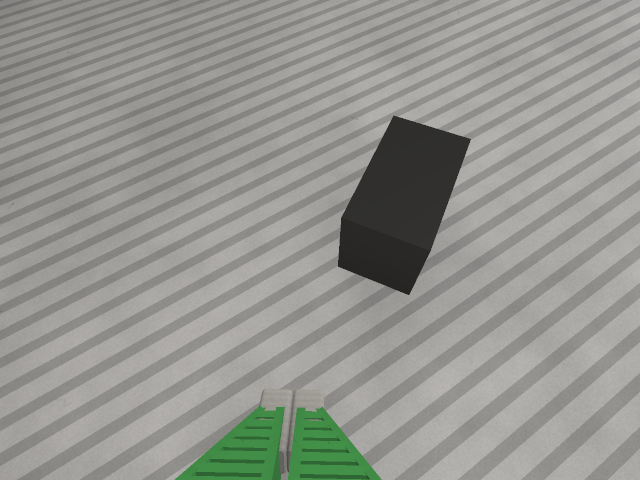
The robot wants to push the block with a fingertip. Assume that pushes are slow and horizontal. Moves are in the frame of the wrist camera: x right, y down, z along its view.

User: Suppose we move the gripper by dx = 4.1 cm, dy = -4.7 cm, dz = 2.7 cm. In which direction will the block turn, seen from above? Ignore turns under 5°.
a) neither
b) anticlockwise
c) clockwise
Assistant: b

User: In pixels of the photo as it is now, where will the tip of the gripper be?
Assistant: [403, 253]

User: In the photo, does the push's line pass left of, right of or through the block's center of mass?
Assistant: Right of it

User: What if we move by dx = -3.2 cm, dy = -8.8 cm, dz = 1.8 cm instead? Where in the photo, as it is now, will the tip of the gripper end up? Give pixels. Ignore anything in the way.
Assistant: [209, 143]
